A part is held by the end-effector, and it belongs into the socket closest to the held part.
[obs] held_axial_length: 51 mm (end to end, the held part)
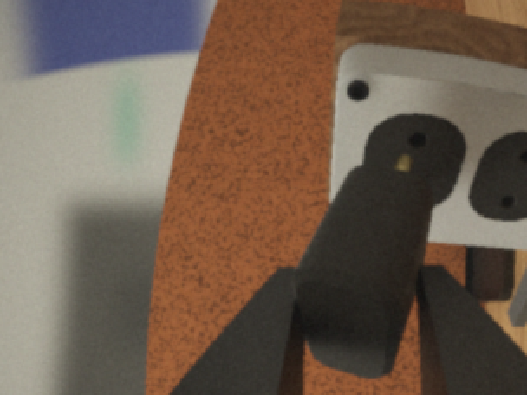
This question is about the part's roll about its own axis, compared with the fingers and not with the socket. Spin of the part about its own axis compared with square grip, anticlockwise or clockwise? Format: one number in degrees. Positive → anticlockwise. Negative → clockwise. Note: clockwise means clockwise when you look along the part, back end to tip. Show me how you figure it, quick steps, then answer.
Across its tip, its midline runs from [396, 185] to [410, 188]
Square in the fingers, that would run from [396, 185] to [410, 188]
So it's rolled about 0°
Answer: 0

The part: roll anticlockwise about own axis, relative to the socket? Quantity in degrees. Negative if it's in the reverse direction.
6

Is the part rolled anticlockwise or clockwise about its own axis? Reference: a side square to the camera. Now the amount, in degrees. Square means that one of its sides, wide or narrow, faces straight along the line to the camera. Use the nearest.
Anticlockwise, 13 deg

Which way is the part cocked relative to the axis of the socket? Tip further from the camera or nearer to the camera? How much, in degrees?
Further, 4 deg

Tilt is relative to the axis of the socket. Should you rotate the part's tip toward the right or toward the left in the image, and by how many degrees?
Toward the left, 17°

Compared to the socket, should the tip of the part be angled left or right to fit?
Left.

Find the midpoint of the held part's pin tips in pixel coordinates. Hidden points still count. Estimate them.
[403, 187]

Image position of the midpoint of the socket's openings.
[412, 167]

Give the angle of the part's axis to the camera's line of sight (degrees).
40 deg

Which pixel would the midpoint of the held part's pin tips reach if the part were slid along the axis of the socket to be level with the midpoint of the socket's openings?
[401, 170]

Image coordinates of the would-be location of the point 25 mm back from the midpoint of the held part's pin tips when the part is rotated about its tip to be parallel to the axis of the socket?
[410, 253]
